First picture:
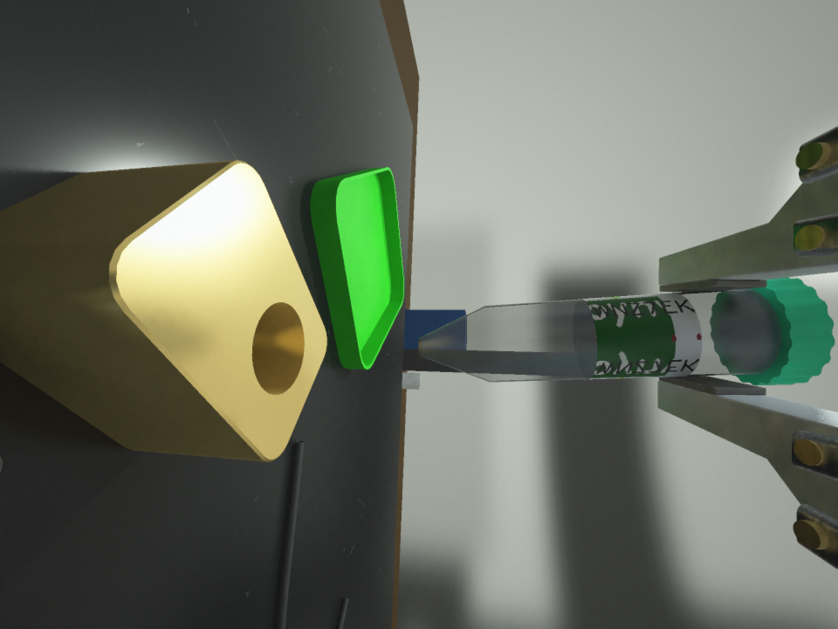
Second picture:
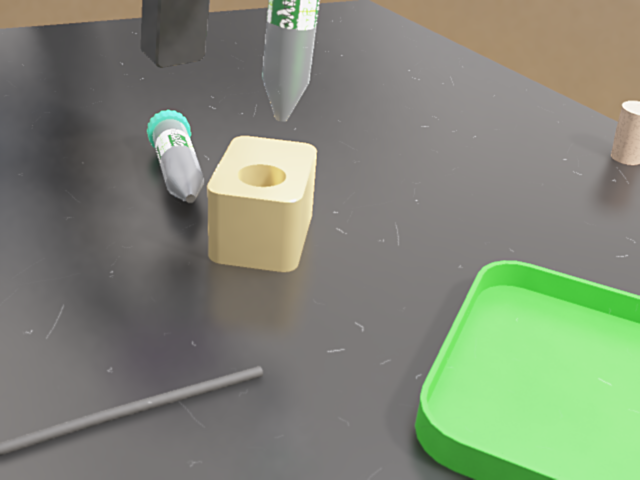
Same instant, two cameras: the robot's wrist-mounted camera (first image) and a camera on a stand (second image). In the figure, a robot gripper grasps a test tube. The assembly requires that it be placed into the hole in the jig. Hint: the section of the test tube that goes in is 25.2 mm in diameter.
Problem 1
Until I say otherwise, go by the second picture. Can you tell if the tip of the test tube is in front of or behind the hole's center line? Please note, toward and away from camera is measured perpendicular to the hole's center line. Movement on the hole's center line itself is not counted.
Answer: In front
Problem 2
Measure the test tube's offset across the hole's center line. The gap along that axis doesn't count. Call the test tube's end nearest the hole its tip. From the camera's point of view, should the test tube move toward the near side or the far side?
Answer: Toward the far side.
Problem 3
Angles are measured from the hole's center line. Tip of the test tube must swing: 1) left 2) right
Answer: 2
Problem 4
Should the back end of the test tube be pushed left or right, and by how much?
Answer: Left, 3°
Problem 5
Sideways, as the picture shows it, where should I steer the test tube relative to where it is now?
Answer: Further left
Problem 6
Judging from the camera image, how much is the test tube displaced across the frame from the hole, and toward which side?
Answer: 9.6 mm toward the right
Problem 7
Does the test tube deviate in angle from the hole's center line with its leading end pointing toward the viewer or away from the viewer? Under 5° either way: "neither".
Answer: neither
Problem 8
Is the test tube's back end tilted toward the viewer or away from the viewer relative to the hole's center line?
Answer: Away
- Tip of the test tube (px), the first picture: [420, 347]
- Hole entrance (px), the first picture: [281, 348]
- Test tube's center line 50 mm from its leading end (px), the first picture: [574, 339]
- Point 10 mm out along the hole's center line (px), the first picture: [310, 348]
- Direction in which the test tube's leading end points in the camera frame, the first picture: [-0.98, 0.06, 0.17]
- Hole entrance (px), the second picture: [262, 175]
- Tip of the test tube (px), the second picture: [281, 119]
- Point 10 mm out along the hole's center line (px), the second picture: [262, 160]
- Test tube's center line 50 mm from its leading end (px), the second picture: [291, 27]
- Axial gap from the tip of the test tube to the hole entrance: 41.9 mm
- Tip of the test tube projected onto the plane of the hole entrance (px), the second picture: [278, 186]
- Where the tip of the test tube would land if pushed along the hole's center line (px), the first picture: [306, 344]
